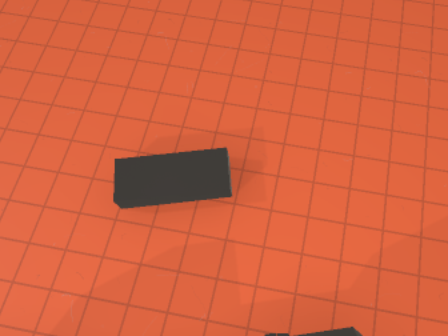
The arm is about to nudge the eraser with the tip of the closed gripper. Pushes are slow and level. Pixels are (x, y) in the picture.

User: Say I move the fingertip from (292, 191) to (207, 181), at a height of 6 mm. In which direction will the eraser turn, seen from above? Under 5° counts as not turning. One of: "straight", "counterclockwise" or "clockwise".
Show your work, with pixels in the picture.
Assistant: In the picture, it goes mostly left.
The center of mass is at (174, 178).
The push's line passes through the center of mass.
Pushing left, through the center of mass, slides it with almost no turn.
Answer: straight
